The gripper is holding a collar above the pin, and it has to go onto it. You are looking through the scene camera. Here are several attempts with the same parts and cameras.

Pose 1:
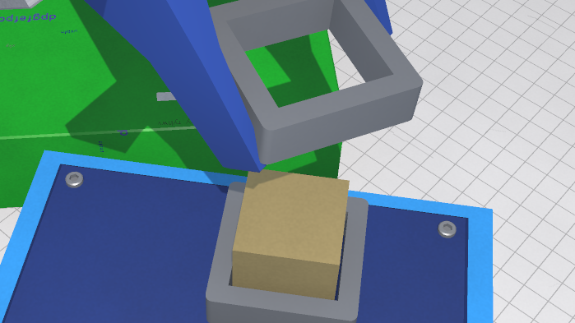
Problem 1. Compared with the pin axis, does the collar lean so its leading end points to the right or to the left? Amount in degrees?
left, 3°

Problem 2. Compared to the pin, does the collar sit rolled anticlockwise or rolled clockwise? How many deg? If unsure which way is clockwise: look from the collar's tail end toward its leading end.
anticlockwise, 33°
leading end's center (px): (302, 83)
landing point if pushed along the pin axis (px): (295, 176)

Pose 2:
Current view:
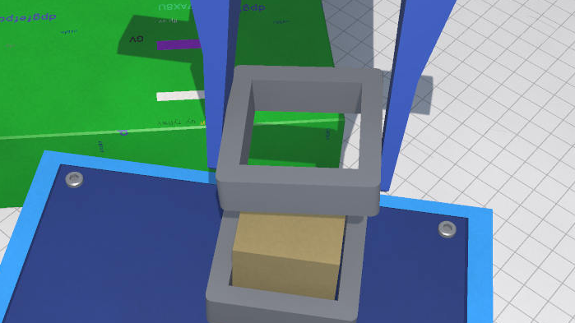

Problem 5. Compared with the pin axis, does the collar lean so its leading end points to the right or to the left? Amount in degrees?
right, 5°

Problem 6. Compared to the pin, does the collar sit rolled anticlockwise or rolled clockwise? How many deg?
anticlockwise, 3°

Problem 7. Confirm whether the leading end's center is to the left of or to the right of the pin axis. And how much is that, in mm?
right, 1.4 mm
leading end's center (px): (304, 153)
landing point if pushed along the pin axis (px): (302, 173)

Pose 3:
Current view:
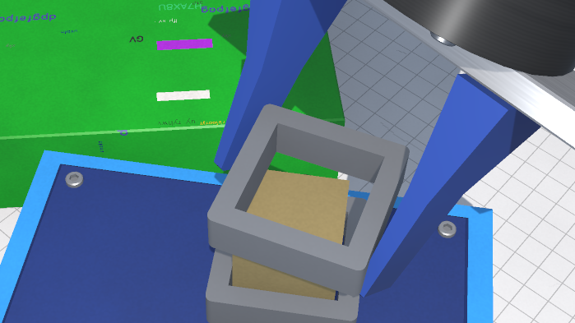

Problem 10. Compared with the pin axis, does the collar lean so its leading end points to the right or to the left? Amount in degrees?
0°

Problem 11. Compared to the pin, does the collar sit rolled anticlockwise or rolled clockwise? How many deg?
clockwise, 13°

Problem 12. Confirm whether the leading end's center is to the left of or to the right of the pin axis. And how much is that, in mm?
right, 3.3 mm
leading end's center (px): (308, 209)
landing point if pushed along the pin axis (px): (307, 217)

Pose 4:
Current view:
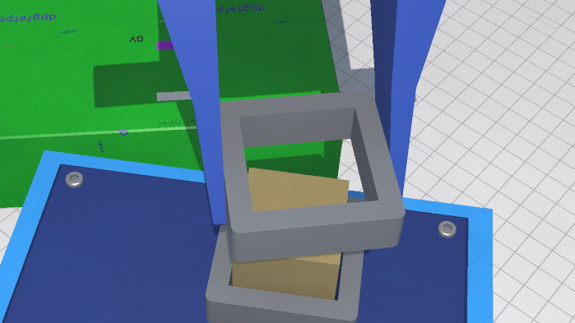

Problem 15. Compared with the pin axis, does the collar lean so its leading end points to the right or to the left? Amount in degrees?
0°

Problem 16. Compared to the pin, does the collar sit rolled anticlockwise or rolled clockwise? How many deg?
anticlockwise, 16°

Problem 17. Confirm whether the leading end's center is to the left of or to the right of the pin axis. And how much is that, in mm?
right, 1.8 mm
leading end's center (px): (303, 188)
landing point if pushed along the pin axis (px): (300, 221)

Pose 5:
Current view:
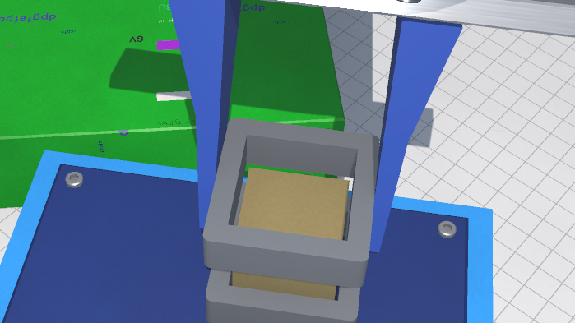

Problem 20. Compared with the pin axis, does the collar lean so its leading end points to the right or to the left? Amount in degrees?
0°

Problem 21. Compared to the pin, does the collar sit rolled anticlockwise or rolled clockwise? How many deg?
0°

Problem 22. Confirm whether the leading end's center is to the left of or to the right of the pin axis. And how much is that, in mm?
0.0 mm
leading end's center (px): (292, 213)
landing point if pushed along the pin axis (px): (292, 214)

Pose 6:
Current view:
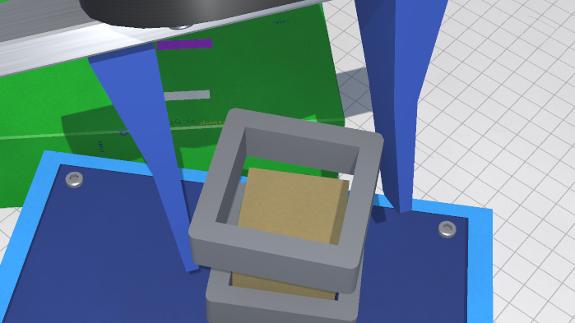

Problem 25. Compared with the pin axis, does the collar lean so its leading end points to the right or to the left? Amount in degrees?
right, 2°

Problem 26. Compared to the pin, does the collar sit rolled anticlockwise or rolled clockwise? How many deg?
clockwise, 5°

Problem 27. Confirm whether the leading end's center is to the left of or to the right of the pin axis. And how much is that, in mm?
left, 0.8 mm
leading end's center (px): (289, 211)
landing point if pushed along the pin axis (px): (287, 231)

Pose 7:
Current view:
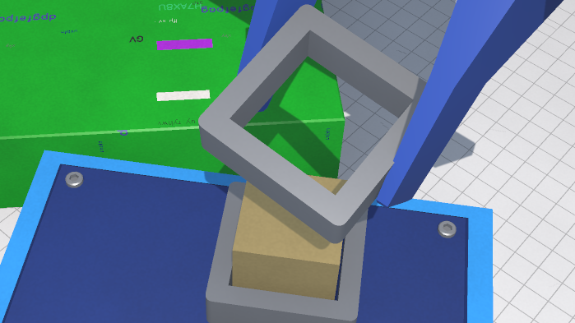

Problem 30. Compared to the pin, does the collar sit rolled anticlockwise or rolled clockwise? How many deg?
clockwise, 30°

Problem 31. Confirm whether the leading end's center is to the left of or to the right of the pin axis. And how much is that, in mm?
right, 3.9 mm
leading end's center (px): (319, 132)
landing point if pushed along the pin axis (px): (310, 218)

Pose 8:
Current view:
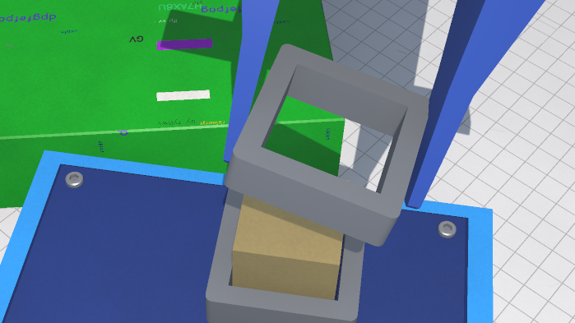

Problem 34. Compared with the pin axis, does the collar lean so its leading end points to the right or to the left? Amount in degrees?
left, 10°

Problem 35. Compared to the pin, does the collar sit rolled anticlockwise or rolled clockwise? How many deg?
clockwise, 10°

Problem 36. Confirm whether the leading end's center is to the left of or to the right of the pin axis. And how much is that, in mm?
right, 5.6 mm
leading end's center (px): (324, 156)
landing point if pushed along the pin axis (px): (318, 207)
